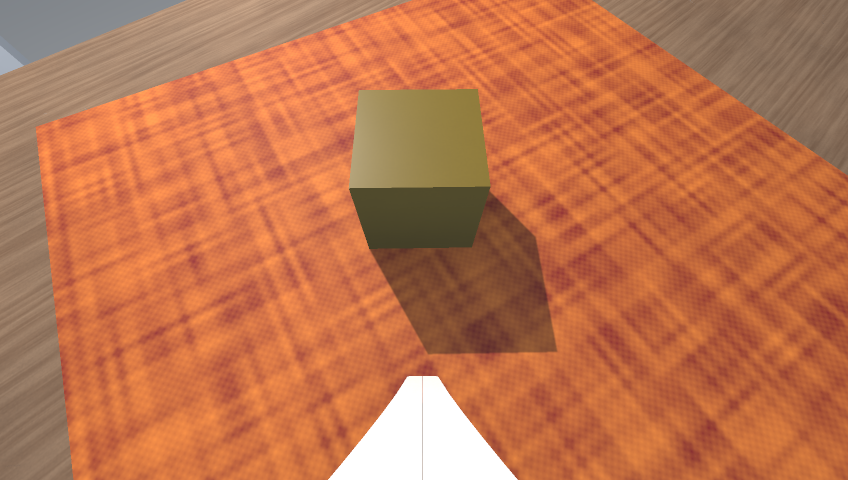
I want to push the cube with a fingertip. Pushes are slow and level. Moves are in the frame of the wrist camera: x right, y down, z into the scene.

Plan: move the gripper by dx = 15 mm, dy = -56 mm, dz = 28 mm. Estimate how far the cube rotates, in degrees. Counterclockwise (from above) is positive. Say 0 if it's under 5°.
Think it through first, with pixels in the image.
The push goes from [422, 379] to [460, 212].
In the image, it goes mostly up.
The center of mass is at [419, 174]. Projected to the push's height, it's at [419, 195].
The push's line passes right of the center of mass.
Pushing up, right of the center of mass, turns it counterclockwise.
Answer: 19
